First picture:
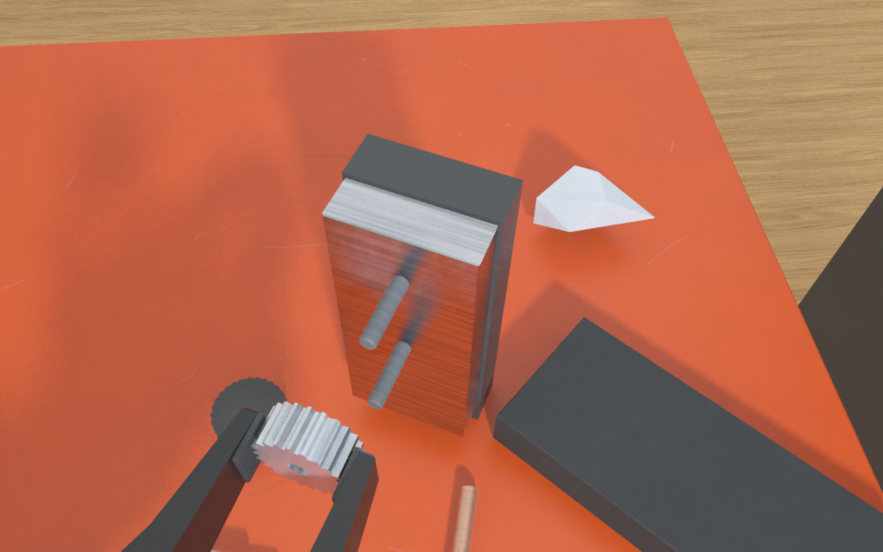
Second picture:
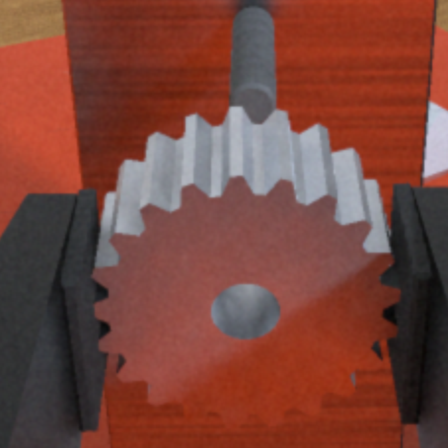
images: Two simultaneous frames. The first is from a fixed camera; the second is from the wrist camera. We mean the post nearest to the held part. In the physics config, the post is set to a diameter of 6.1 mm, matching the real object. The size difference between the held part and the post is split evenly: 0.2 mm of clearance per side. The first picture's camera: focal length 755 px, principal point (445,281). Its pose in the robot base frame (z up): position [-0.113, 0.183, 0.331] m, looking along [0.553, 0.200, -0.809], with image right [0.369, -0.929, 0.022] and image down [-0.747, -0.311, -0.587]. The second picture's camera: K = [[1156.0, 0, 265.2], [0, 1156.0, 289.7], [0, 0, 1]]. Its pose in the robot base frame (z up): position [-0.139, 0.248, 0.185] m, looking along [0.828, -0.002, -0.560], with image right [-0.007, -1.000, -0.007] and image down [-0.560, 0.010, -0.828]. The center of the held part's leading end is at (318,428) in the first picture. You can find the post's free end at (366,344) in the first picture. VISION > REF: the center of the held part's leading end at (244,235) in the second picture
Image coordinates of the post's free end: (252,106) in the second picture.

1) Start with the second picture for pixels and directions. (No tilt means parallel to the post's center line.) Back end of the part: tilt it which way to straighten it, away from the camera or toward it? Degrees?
Toward the camera, 2°

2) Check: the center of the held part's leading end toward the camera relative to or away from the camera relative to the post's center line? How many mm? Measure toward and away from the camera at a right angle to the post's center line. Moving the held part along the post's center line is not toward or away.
0.2 mm toward
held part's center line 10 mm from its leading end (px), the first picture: (303,458)
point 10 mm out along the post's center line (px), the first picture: (353,370)
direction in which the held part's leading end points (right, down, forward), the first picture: [0.35, -0.77, 0.53]
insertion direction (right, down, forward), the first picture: [0.37, -0.75, 0.55]
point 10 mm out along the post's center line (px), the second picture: (252,141)
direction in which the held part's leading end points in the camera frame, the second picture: [-0.02, -0.58, 0.81]
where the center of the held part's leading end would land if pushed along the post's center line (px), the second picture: (246,104)
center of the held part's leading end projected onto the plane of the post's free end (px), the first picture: (364,343)
